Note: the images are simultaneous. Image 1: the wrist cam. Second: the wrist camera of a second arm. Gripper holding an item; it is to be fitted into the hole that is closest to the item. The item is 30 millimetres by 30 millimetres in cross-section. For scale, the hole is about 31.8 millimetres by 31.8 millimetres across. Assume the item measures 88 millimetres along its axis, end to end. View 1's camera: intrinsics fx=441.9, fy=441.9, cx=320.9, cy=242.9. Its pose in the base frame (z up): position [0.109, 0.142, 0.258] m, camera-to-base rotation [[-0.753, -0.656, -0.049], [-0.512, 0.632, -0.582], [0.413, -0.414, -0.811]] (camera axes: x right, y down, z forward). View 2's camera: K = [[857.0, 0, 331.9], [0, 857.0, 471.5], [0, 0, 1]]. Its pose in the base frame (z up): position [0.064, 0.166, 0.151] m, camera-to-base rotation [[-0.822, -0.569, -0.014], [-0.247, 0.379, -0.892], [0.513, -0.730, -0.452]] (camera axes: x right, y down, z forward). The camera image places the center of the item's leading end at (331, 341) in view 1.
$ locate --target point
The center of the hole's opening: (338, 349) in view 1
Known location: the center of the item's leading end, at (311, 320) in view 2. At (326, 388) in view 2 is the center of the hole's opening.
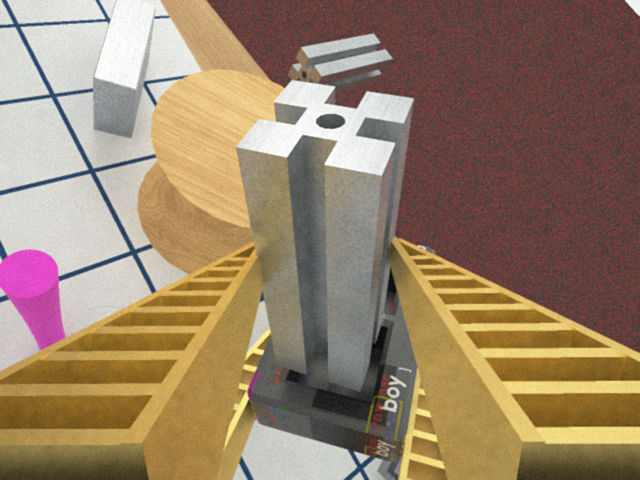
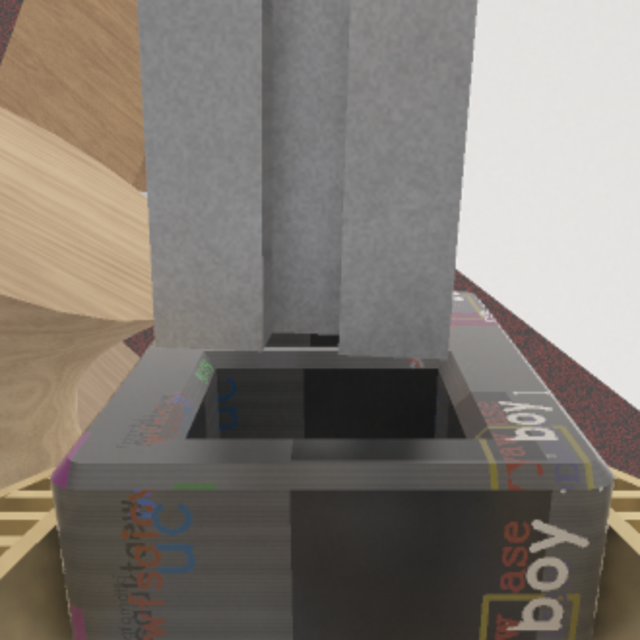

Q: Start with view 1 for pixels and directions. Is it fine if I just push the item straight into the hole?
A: Not yet. Twist the item 3.0° anticlockwise, as seen from its rear end. Move the item 2.5 mm to the right and 2.0 mm away from the viewer. Then guide it straight in.
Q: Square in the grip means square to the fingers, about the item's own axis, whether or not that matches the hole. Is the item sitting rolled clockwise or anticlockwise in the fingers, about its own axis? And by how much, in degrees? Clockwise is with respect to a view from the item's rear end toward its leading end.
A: Clockwise, 19.3°
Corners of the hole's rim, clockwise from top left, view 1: (311, 307), (388, 324), (371, 399), (284, 377)
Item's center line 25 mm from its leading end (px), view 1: (331, 299)
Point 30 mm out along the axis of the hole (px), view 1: (336, 301)
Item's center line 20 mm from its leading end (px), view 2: (315, 139)
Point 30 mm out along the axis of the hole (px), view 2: (325, 131)
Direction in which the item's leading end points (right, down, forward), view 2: [-0.03, 0.92, 0.39]
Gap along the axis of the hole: 9.3 mm
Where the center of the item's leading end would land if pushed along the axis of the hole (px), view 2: (312, 394)
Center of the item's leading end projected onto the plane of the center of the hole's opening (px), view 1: (332, 354)
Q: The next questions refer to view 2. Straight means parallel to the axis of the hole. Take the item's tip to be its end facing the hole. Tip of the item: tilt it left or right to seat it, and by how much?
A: Right by 1.7°
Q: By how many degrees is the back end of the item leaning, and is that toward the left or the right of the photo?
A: 1.7°, toward the right.
